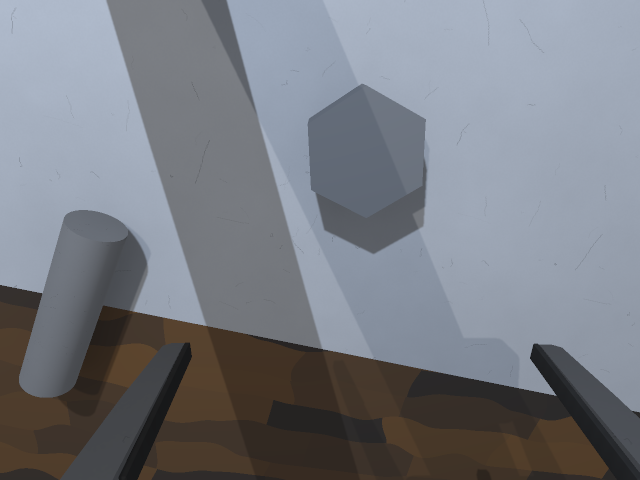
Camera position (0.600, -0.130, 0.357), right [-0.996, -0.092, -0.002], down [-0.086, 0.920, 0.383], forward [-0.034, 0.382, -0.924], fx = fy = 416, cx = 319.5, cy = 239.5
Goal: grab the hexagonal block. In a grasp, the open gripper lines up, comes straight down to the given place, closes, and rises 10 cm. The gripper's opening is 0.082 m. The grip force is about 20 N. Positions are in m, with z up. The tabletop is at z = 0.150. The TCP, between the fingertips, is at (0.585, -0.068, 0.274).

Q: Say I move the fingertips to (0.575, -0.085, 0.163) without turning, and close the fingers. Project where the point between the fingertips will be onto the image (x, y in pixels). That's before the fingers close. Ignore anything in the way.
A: (364, 174)

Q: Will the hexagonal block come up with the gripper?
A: Yes
